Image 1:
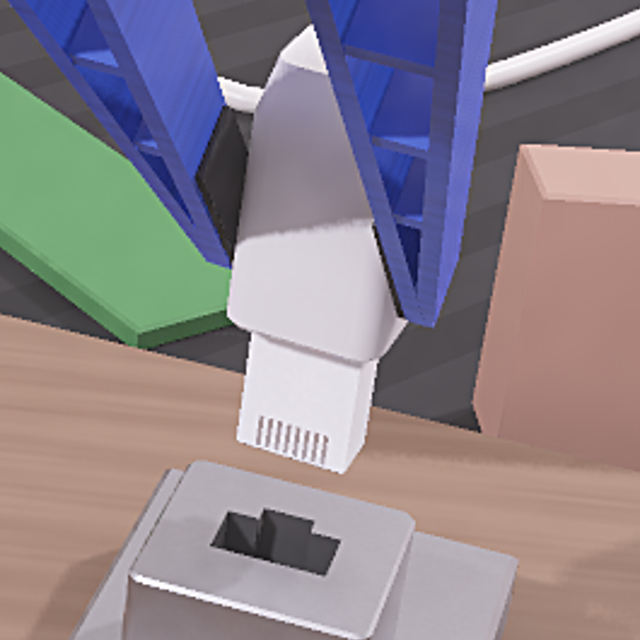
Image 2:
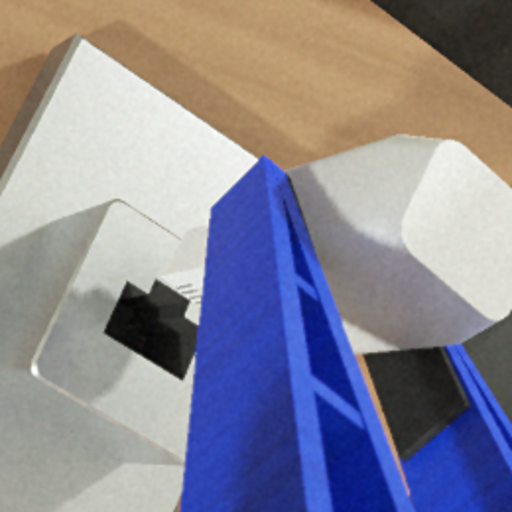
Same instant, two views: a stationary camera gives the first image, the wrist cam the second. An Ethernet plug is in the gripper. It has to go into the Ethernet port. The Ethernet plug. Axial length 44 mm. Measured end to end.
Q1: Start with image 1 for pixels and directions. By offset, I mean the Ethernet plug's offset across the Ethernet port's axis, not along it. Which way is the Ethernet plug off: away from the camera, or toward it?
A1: away
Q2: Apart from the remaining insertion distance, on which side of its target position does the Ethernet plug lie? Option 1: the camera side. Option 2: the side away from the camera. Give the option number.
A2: 2
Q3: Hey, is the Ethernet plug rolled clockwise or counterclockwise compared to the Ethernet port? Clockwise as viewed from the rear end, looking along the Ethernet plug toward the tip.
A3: clockwise
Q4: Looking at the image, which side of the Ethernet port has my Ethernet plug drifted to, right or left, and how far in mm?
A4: Right, 1 mm
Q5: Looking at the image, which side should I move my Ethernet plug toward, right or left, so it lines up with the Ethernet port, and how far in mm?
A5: Left, 1 mm
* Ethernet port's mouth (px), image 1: [276, 543]
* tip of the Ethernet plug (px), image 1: [300, 444]
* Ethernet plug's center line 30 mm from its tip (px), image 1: [340, 184]
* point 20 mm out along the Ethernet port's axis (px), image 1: [301, 375]
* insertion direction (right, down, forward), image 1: [-0.10, 0.90, 0.41]
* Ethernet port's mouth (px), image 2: [155, 331]
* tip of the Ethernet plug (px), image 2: [209, 282]
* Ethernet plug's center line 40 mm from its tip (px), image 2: [443, 235]
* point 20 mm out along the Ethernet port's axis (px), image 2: [245, 317]
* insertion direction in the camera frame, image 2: [-0.45, 0.20, 0.87]
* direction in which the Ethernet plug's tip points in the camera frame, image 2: [-0.45, 0.20, 0.87]
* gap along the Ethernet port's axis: 9 mm
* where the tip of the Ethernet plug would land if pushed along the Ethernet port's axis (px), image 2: [172, 290]
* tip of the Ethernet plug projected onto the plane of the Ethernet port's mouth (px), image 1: [289, 514]
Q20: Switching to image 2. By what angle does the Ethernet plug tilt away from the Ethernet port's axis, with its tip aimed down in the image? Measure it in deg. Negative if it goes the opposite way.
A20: 0
